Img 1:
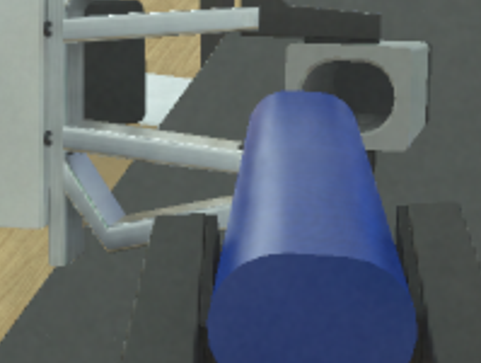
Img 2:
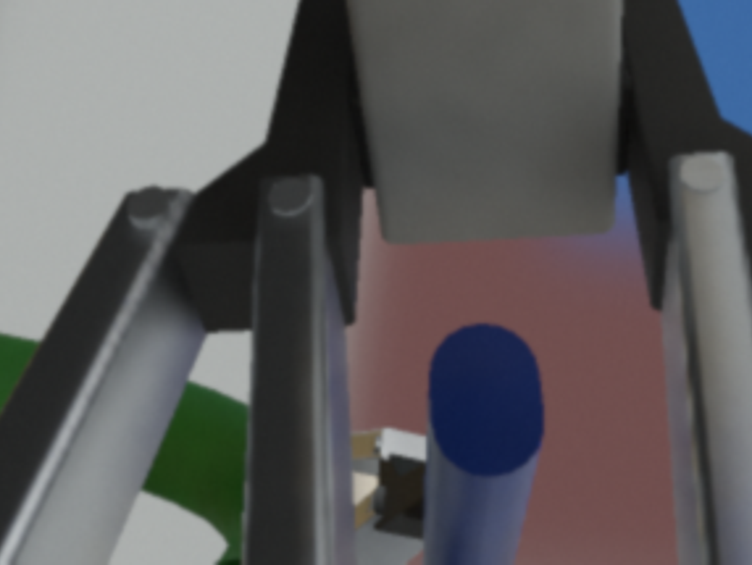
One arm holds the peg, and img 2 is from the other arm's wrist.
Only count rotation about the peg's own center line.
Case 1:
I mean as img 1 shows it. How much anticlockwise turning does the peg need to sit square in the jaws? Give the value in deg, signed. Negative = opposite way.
6.4
